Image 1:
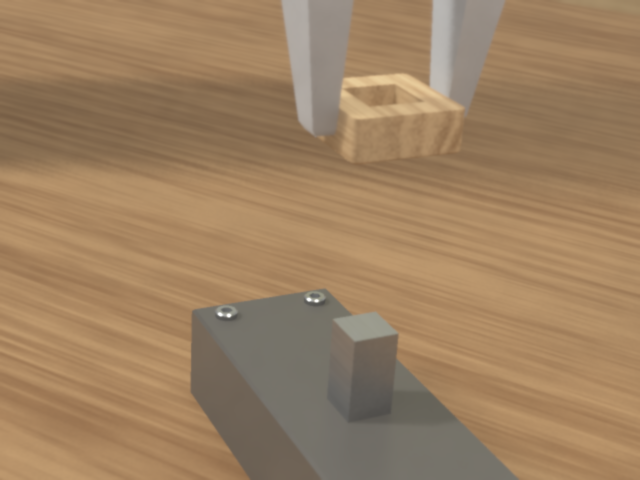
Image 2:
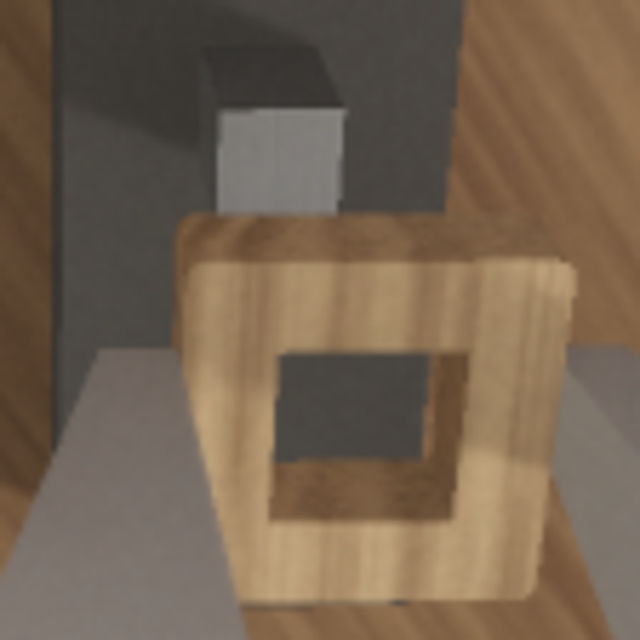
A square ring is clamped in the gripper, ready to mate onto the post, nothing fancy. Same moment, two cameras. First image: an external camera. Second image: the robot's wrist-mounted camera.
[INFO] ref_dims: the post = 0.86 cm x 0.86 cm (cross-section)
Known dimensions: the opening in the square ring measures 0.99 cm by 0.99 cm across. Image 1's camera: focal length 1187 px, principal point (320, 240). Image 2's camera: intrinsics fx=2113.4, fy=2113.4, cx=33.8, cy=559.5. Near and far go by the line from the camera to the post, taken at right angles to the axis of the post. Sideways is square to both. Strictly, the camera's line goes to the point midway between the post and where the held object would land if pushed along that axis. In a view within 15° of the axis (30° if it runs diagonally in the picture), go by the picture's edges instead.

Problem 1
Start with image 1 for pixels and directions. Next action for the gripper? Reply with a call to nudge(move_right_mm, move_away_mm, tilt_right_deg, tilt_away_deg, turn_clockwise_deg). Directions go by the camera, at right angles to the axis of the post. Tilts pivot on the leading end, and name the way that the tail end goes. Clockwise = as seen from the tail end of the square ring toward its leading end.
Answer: nudge(0.4, -0.4, 0, 0, 0)
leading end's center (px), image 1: (379, 138)
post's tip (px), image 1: (365, 326)
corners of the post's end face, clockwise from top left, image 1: (332, 319), (375, 311), (398, 333), (354, 341)
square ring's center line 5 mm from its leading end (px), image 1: (381, 109)
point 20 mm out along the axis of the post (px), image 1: (374, 221)
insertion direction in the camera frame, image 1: [-0.06, 0.91, 0.41]
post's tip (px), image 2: (279, 169)
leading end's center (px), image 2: (348, 381)
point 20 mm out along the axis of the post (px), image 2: (313, 275)
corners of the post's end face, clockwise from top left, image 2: (219, 110), (344, 109), (336, 228), (215, 228)
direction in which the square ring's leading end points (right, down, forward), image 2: [-0.01, -0.48, 0.88]
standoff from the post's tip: 35 mm
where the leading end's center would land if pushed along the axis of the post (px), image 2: (281, 176)
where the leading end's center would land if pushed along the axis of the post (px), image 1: (363, 325)
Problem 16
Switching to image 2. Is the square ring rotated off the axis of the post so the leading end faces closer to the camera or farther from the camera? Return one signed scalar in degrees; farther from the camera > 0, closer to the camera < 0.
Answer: 0
